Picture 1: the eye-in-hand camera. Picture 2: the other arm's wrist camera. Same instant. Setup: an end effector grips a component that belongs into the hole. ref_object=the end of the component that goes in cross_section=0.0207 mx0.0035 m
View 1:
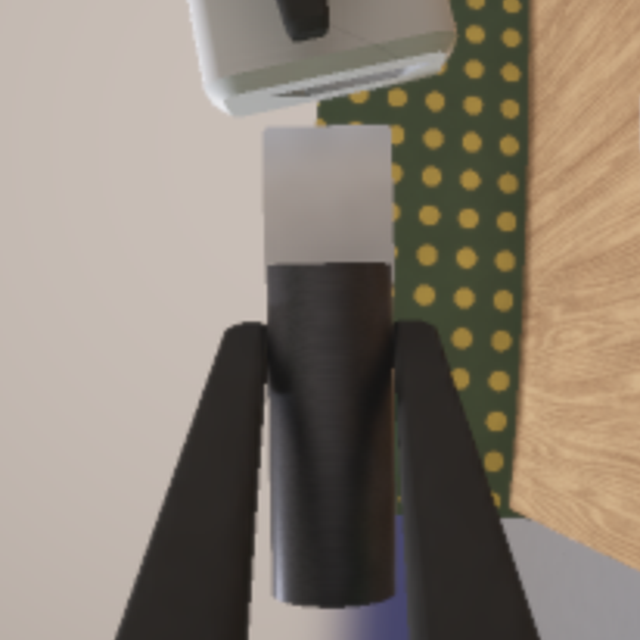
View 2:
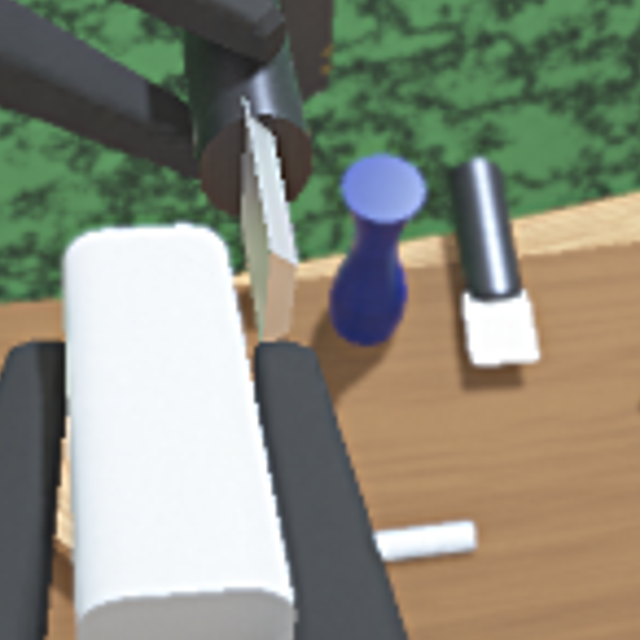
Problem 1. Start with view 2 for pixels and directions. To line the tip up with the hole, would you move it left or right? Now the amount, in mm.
left, 17 mm

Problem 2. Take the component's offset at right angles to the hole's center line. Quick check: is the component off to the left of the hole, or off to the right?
It's off to the right.

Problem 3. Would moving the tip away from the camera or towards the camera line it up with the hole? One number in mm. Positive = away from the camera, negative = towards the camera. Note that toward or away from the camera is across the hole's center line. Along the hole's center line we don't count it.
3

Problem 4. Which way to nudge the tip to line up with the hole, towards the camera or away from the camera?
away

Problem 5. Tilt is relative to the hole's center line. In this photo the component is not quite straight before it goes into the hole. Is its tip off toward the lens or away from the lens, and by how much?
Away from the lens, 11.1°

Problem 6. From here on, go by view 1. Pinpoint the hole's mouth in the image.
(353, 82)

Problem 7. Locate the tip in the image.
(326, 127)

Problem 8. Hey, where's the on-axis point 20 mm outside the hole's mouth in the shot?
(383, 215)

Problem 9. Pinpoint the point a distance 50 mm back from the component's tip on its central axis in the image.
(331, 436)

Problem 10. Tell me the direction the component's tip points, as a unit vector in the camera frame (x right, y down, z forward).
[-0.02, -0.98, 0.18]

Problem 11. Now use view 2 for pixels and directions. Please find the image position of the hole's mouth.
(150, 353)

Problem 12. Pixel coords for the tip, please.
(280, 300)

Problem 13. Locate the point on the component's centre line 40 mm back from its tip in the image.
(240, 80)

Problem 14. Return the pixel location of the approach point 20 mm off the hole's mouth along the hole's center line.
(139, 251)

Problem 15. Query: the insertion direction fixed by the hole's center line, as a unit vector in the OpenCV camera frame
[0.10, 0.53, -0.85]

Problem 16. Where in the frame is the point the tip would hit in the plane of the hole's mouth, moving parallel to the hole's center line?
(283, 314)

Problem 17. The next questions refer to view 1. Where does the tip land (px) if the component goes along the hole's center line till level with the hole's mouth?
(323, 112)

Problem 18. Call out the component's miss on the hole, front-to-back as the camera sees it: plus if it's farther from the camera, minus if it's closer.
+16 mm

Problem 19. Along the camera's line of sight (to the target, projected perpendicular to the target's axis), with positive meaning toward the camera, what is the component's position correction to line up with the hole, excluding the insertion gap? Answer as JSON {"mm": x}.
{"mm": 16}

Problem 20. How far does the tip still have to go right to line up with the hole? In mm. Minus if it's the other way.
5

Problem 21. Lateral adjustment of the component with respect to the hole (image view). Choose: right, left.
Right
